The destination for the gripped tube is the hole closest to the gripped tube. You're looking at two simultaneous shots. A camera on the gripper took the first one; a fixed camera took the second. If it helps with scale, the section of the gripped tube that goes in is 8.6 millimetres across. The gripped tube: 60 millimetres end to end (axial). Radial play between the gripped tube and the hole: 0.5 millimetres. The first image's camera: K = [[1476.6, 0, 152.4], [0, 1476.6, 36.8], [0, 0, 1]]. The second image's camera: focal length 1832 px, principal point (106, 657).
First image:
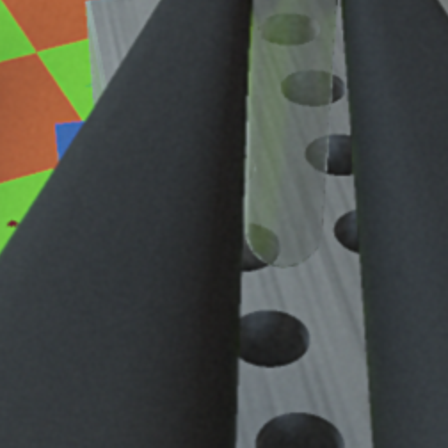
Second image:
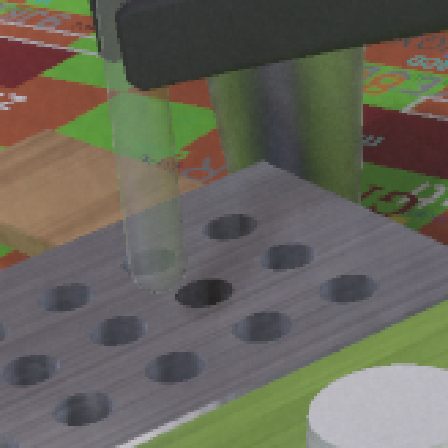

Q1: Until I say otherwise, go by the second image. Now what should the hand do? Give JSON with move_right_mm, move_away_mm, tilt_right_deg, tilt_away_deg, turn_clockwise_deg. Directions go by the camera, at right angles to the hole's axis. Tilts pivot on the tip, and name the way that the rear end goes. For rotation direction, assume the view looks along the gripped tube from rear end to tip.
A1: {"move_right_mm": 0.4, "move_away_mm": -1.5, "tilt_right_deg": -2, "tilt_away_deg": -2, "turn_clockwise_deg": 0}

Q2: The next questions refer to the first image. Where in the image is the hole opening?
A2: (269, 338)

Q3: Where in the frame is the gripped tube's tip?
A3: (282, 257)

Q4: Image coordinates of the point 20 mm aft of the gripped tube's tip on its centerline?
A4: (288, 116)

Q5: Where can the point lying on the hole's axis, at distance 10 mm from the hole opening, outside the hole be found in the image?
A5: (269, 273)

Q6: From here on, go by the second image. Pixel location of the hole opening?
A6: (175, 367)

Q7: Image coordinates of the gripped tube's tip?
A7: (161, 290)

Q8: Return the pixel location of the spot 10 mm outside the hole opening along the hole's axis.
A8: (166, 308)

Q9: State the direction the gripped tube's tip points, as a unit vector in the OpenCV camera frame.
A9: [0.13, 0.81, 0.58]

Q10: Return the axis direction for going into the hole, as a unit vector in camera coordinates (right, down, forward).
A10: [0.16, 0.78, 0.61]

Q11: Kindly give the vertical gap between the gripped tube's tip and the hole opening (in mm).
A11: 12.5 mm

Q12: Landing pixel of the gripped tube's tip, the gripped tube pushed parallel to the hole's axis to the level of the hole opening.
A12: (172, 362)

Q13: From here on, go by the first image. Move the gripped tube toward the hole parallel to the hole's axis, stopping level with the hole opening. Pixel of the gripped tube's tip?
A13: (281, 338)

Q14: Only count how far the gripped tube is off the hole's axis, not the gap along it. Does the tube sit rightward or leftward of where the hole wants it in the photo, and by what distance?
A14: Rightward, 1.5 mm

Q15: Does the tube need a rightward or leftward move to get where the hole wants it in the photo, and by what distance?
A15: Leftward, 1.5 mm
